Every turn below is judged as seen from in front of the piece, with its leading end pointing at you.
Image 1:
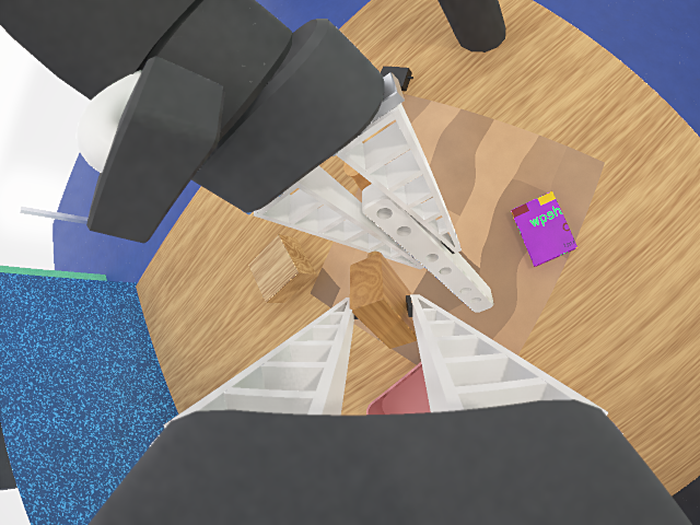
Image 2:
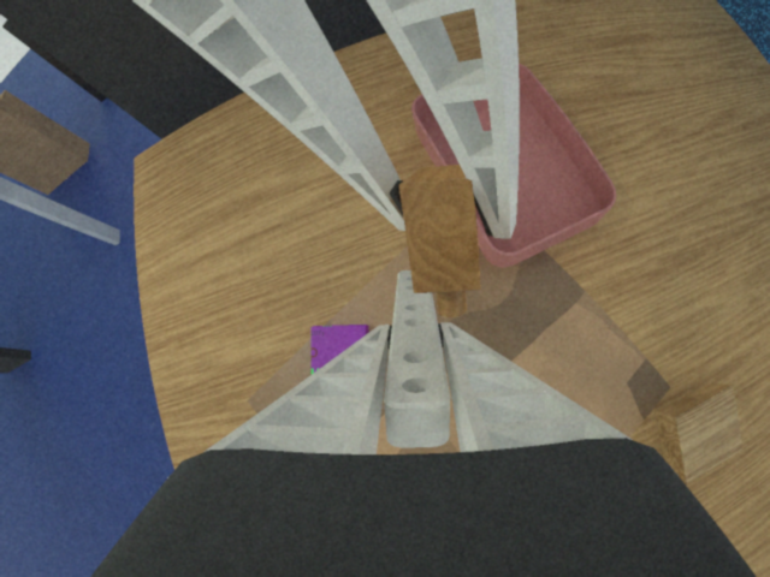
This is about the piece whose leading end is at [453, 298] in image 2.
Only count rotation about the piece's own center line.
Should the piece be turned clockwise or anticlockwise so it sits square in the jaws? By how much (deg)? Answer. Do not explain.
anticlockwise, 26 degrees

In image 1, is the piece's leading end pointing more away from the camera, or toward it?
away
